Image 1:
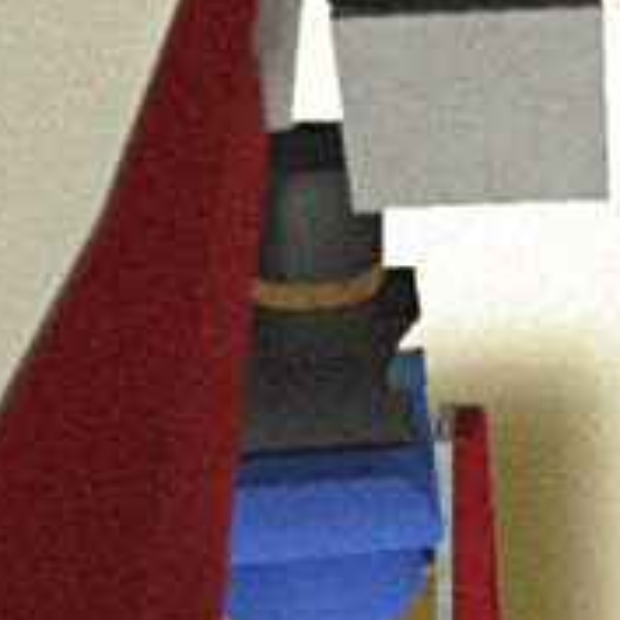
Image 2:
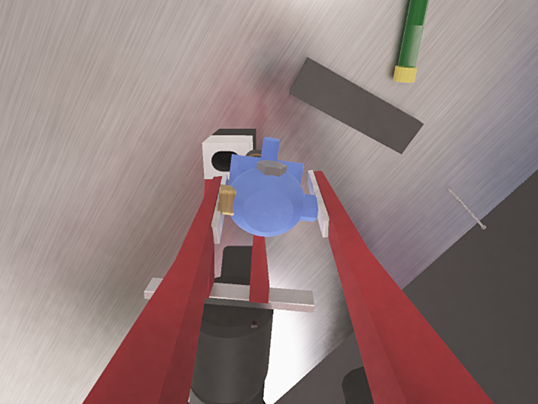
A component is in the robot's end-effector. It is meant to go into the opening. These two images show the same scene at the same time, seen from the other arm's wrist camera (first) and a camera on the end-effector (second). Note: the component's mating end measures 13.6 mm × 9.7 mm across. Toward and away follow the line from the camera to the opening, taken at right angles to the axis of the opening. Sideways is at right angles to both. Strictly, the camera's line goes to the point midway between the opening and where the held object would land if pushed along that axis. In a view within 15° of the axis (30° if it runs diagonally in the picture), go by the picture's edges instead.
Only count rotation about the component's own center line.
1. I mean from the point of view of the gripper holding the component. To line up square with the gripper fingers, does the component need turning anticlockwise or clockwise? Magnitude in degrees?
Anticlockwise, 11 degrees
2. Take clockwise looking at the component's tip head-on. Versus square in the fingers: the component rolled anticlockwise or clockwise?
Anticlockwise
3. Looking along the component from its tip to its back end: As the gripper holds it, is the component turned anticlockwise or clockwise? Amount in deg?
Anticlockwise, 11 degrees
